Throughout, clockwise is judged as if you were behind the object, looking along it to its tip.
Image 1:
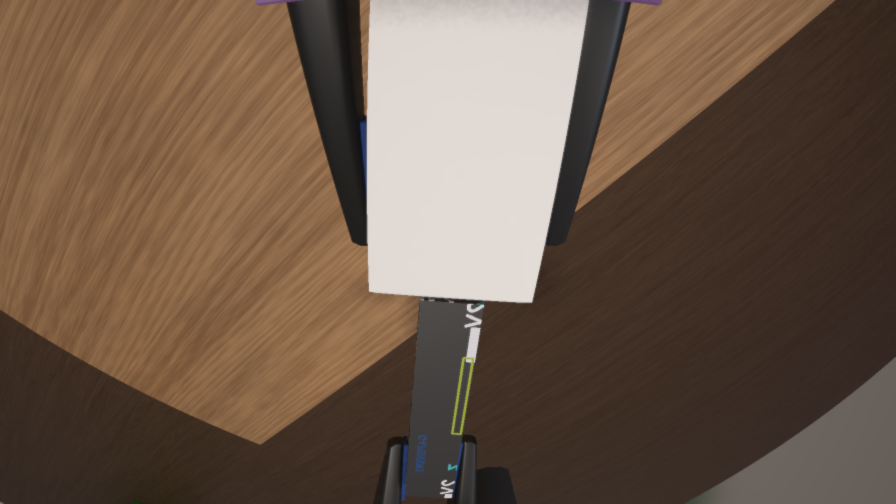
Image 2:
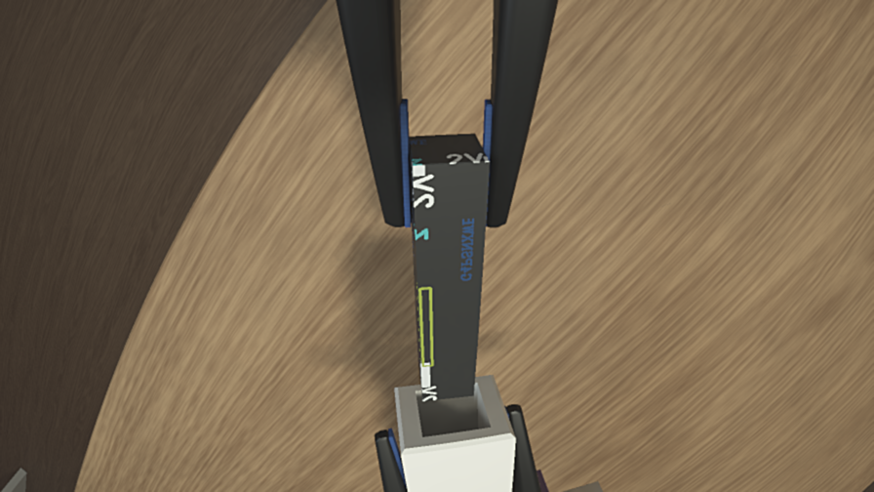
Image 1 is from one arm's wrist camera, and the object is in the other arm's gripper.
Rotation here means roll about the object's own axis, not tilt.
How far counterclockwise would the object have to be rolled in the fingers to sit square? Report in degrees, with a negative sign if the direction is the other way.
-8
